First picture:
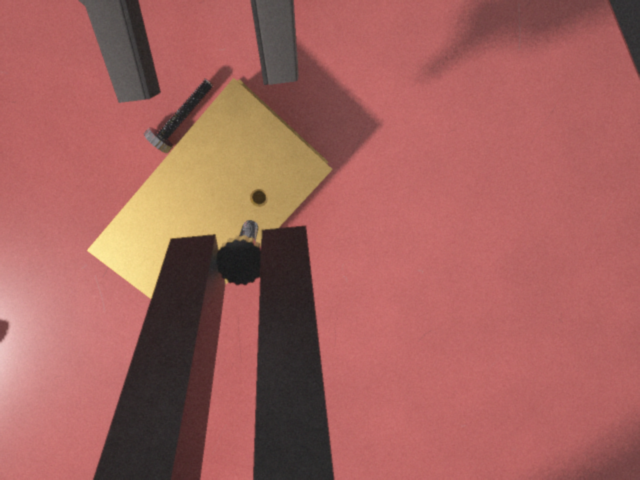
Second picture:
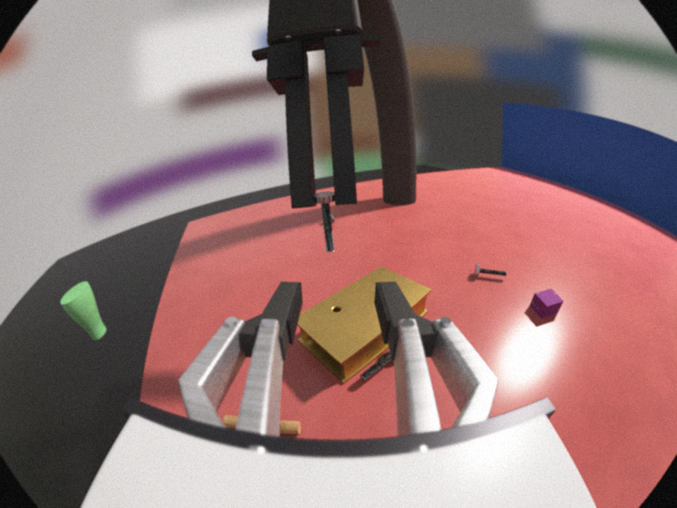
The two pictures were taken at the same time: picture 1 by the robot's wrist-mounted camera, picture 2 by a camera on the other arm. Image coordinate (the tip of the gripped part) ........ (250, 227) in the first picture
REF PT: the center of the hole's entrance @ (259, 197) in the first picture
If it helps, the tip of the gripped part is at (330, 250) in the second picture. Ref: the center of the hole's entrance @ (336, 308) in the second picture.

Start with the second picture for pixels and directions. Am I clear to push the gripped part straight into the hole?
Yes. It's lined up and straight, so guide it straight in.
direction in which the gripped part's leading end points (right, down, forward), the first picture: [-0.06, -0.28, 0.96]
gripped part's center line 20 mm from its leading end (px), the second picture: (327, 223)
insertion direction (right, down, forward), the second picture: [0.08, 0.88, 0.48]
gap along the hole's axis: 53.3 mm
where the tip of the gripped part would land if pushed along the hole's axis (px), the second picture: (336, 308)
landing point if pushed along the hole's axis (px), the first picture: (258, 197)

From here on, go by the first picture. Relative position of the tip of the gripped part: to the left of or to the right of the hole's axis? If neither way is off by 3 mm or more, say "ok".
ok

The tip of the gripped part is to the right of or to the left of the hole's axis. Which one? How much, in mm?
0.1 mm left
